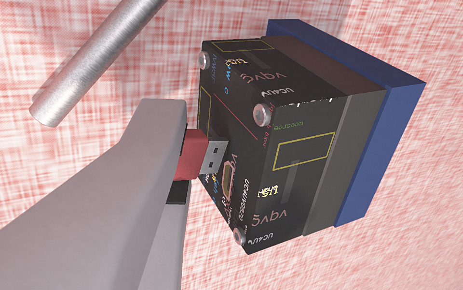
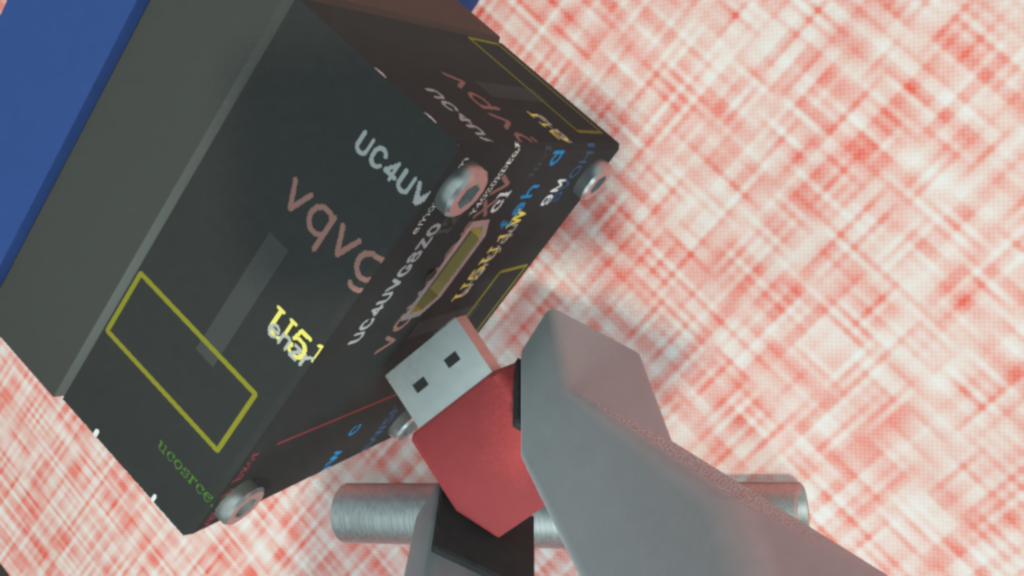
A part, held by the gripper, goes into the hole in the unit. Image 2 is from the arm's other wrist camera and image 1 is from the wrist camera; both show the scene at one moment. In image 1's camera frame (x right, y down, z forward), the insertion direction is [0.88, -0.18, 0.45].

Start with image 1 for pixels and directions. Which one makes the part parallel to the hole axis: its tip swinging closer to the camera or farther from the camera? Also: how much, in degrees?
9.9° closer

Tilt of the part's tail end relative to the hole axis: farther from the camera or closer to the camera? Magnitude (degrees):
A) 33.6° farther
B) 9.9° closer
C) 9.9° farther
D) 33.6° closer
B

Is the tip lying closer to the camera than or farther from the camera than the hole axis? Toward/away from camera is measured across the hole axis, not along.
Closer

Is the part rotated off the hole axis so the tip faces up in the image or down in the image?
Down
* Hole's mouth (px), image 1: (227, 179)
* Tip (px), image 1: (220, 153)
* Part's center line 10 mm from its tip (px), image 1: (196, 154)
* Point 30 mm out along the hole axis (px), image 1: (149, 198)
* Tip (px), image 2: (427, 343)
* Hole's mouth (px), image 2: (449, 269)
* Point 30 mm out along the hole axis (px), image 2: (619, 430)
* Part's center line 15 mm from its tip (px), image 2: (488, 436)
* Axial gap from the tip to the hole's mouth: 2.9 mm
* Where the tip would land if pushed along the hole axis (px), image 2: (412, 329)
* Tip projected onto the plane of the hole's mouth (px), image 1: (227, 152)

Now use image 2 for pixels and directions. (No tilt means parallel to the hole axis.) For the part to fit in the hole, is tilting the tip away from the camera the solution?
Yes
